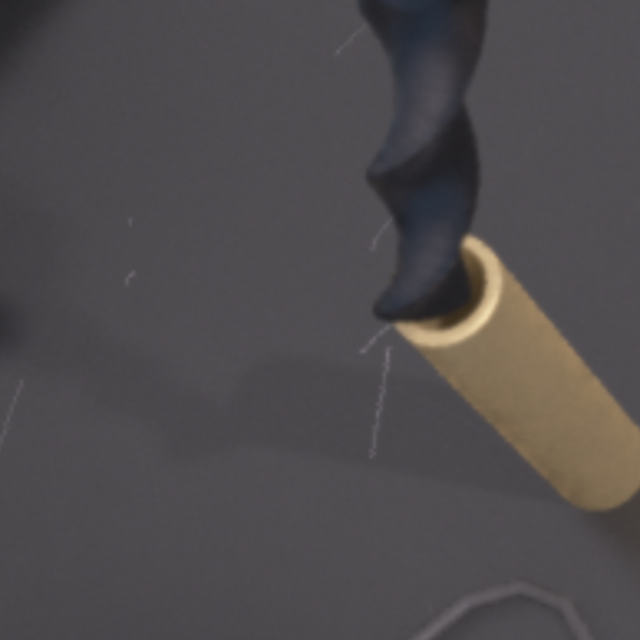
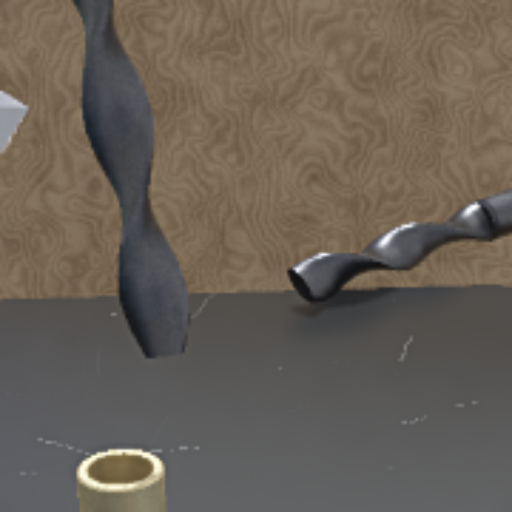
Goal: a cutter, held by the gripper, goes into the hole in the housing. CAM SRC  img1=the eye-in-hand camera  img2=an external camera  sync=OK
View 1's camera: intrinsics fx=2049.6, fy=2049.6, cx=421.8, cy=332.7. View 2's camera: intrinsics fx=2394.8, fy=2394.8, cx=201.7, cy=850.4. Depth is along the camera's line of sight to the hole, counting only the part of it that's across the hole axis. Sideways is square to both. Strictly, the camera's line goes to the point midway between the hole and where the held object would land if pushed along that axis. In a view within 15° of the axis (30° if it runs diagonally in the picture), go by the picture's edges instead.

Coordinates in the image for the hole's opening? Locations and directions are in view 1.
(442, 287)
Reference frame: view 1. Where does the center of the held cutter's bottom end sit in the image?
(422, 301)
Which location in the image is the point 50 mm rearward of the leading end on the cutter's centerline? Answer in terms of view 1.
(422, 46)
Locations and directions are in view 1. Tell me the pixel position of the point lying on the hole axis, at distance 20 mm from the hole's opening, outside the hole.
(379, 218)
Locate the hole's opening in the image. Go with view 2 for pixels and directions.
(120, 469)
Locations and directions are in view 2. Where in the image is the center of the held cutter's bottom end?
(165, 354)
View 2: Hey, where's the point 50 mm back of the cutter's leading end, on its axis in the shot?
(105, 54)
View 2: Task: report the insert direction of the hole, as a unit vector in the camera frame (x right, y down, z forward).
[0.05, 0.80, 0.60]
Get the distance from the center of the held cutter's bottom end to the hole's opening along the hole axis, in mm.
18 mm
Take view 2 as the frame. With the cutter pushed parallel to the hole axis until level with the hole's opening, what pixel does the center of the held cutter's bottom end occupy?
(170, 447)
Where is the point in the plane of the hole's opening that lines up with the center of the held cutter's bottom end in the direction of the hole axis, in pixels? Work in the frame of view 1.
(476, 359)
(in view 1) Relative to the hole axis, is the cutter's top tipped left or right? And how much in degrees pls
right, 19°
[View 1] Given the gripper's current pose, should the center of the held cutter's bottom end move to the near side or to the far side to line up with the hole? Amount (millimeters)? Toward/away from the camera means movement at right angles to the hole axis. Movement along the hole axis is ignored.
far side, 11 mm
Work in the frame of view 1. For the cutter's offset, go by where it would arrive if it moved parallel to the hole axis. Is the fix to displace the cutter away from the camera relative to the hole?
Yes
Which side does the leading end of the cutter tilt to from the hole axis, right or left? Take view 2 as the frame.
right
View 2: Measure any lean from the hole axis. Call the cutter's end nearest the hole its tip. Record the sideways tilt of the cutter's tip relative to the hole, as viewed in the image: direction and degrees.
Right, 8°
